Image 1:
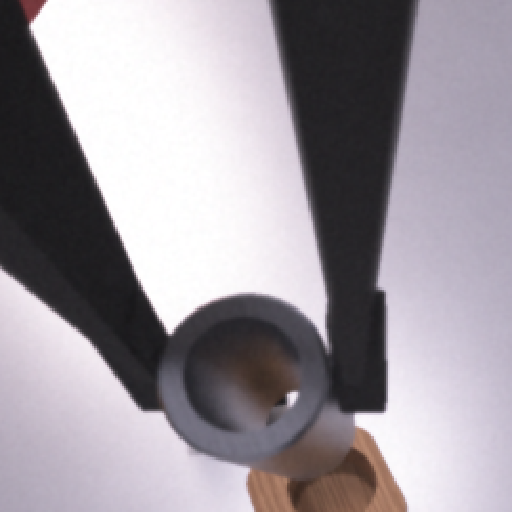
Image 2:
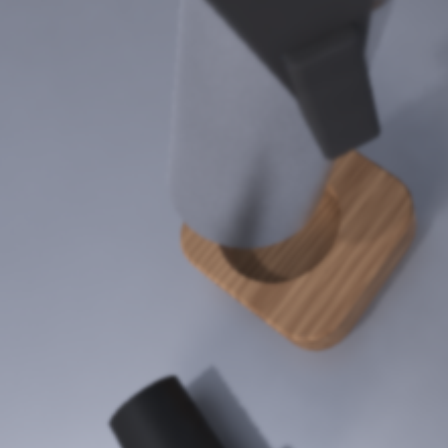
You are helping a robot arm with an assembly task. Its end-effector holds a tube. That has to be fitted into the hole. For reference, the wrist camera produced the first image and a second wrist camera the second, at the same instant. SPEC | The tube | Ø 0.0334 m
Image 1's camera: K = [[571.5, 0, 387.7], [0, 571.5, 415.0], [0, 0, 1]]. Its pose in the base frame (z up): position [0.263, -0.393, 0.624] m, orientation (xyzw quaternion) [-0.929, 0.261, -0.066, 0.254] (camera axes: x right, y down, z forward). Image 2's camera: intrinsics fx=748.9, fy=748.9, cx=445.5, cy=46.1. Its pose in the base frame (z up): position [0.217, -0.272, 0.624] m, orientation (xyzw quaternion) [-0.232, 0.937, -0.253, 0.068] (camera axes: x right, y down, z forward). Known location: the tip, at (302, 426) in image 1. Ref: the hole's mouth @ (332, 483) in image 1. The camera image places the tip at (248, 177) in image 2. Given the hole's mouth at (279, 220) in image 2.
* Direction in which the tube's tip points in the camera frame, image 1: [0.01, 0.16, 0.99]
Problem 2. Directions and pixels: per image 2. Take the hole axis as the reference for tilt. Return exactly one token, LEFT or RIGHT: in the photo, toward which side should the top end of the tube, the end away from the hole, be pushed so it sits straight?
LEFT
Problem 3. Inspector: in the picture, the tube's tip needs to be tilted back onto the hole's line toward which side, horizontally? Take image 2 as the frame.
Right
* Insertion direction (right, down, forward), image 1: [0.01, 0.51, 0.86]
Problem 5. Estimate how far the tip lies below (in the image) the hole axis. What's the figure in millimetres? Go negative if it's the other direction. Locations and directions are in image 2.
4.2
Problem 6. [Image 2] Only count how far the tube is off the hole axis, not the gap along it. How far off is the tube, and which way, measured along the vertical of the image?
4.2 mm toward the bottom
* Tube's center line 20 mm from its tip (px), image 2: (259, 126)
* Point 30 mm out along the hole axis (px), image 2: (253, 182)
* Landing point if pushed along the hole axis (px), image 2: (287, 235)
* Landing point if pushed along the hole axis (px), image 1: (318, 483)
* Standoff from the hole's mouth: 44.4 mm
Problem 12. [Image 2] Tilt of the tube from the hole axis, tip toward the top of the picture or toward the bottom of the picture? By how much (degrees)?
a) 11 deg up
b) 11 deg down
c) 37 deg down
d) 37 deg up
b
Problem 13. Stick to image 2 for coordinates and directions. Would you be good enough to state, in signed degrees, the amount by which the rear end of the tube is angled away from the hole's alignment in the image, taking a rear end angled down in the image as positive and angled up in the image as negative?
-11°
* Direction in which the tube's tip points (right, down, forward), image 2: [-0.30, 0.63, 0.71]
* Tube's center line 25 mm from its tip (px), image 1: (287, 413)
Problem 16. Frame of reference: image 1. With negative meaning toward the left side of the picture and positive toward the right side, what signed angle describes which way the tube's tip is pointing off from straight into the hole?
+6°
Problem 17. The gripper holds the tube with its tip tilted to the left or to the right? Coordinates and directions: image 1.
The tip is tilted to the right.
